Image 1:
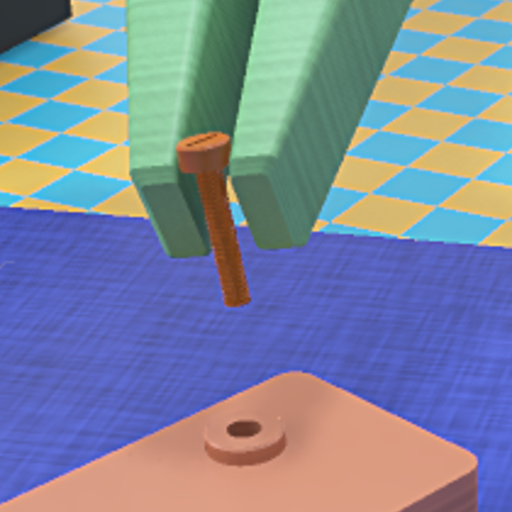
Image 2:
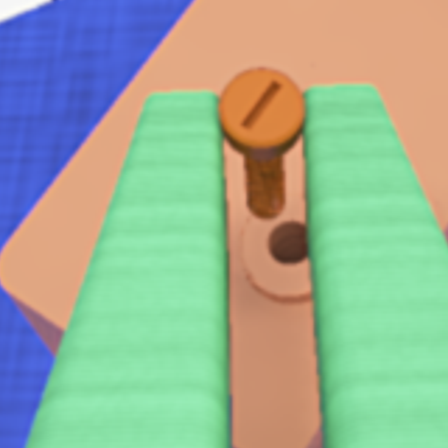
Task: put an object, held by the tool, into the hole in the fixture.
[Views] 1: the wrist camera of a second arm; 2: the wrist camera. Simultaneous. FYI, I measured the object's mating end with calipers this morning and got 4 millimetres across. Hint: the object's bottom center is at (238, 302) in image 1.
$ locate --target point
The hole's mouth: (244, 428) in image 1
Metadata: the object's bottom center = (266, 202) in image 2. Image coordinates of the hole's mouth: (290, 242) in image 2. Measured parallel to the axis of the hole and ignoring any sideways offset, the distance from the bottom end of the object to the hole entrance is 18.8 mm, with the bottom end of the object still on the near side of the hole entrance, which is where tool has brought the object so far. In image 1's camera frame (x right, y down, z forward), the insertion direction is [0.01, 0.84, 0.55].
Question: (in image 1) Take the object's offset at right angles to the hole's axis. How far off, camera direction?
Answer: 4 mm too far from the camera.
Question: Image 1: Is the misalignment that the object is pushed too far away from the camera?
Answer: Yes
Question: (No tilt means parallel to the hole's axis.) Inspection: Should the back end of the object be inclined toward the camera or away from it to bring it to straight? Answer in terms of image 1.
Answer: The back end should be inclined 7.1° toward the camera.
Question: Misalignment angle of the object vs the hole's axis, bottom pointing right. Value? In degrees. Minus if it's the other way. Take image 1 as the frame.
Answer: 6.4
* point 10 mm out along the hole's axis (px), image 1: (238, 369)
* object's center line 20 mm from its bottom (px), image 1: (208, 168)
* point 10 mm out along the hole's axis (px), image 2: (276, 204)
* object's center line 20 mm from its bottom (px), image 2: (262, 123)
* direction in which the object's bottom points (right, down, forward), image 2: [0.05, 0.55, 0.83]
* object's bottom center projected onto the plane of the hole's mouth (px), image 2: (293, 275)
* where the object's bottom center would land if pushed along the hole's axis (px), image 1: (249, 415)
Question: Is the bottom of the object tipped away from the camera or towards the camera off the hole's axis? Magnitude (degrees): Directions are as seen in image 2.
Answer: away, 7.1°
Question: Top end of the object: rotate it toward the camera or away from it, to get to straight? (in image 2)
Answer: Away
